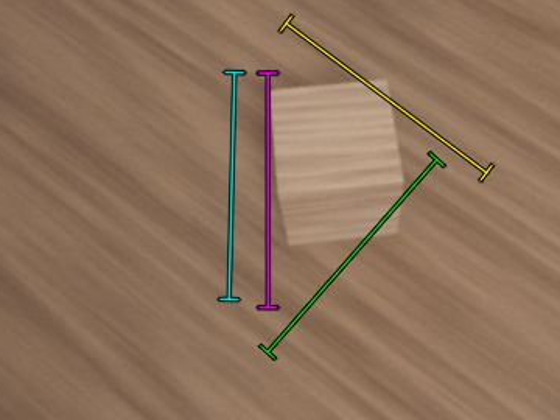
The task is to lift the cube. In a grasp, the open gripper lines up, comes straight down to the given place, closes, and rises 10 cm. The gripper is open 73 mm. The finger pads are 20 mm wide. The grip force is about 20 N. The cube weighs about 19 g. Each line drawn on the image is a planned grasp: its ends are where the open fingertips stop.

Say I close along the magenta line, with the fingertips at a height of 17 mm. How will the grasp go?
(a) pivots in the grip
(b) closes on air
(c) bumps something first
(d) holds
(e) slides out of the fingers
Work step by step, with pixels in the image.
Open fingertips: (267, 73) and (268, 307)
Way in: clear.
The fingers overlap it by 14 mm from their tips.
Width at the pads: 31 mm
Once gripped, the pads press on it head-on.
Weight: about 19 g
Center of mass: (336, 165), 14 mm horizontally from the middle of where it's gripped
The pads can hold that.
Answer: d
